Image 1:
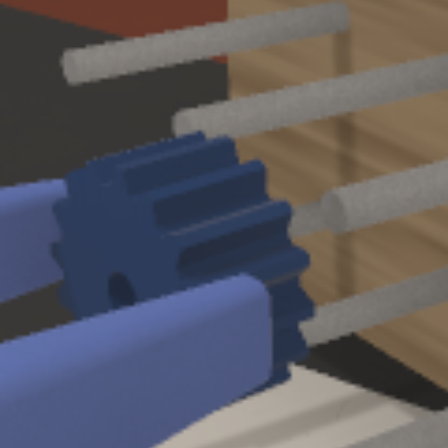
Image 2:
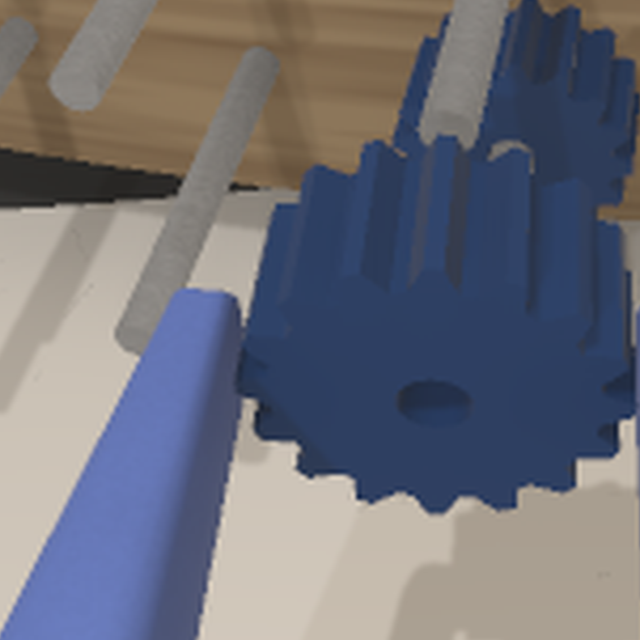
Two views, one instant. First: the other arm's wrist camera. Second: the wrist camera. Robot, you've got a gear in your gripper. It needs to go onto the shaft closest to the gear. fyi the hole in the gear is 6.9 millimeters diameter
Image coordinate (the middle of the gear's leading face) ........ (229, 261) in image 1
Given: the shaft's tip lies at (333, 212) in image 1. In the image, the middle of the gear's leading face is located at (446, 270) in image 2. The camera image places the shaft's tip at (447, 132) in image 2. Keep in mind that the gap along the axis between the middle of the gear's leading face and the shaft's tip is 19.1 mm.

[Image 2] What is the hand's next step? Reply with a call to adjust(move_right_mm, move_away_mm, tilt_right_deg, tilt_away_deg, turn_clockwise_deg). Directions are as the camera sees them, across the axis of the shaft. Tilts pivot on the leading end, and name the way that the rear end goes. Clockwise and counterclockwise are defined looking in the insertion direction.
adjust(-3.3, -0.7, -6, 1, 0)
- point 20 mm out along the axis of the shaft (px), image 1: (211, 245)
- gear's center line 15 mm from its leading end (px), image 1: (136, 292)
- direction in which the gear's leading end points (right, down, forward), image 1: [0.69, -0.23, 0.68]
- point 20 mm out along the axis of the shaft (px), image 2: (412, 263)
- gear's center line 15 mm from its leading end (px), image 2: (435, 385)
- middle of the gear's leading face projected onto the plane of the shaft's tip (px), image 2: (476, 144)
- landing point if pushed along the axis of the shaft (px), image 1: (346, 228)

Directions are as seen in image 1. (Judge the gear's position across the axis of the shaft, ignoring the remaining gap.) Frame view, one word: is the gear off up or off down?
down
